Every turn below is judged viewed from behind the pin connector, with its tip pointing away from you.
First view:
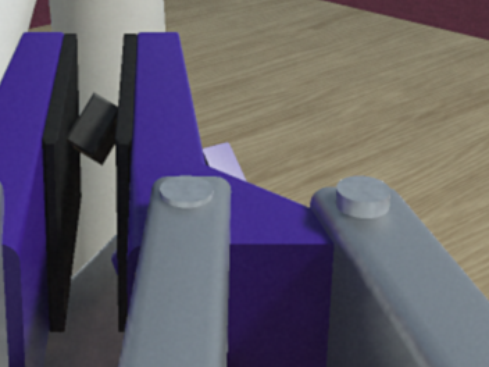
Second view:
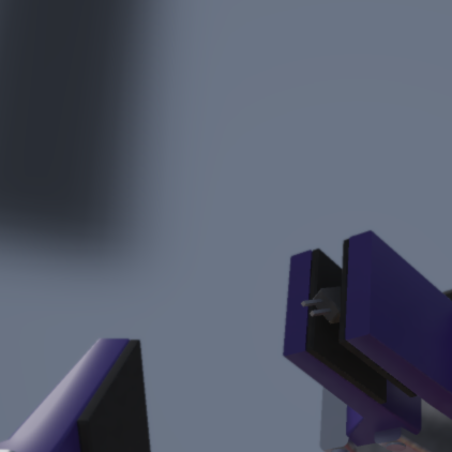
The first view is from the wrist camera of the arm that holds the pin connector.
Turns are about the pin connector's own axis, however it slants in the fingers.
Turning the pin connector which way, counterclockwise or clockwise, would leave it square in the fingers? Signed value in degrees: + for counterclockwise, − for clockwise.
30.7
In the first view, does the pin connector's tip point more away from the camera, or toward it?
Away
